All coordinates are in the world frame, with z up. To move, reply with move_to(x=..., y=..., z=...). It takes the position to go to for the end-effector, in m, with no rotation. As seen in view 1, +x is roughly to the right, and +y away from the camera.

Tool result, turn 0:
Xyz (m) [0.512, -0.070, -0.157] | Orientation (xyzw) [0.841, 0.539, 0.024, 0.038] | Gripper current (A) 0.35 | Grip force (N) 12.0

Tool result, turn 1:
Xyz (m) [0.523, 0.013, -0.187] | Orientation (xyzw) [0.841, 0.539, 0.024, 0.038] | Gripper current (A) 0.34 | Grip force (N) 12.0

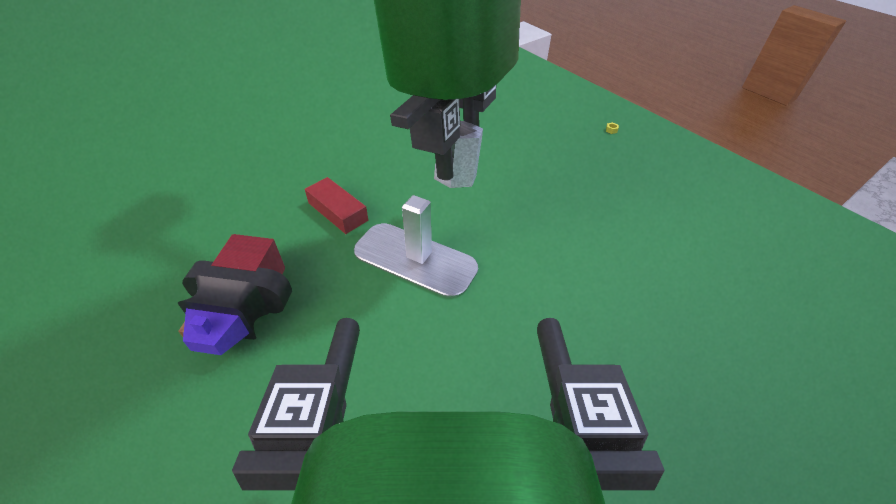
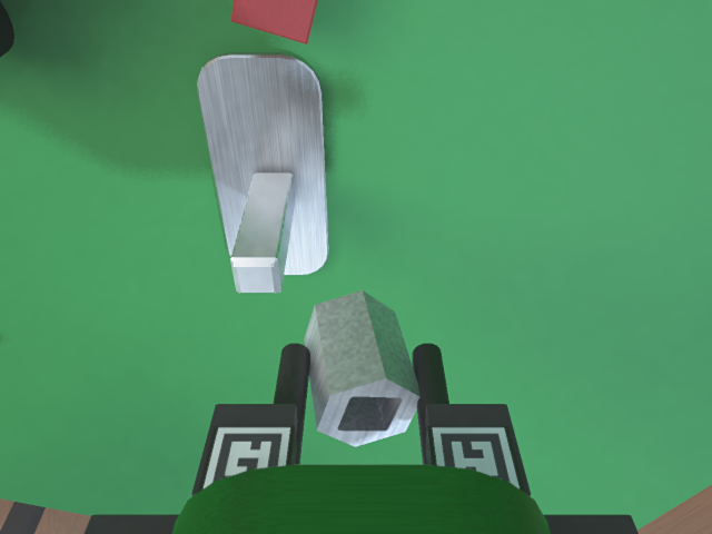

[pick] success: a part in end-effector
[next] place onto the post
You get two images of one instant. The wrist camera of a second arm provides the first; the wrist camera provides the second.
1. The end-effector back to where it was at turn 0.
move_to(x=0.512, y=-0.070, z=-0.157)
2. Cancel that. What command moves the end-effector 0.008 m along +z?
move_to(x=0.523, y=0.013, z=-0.179)
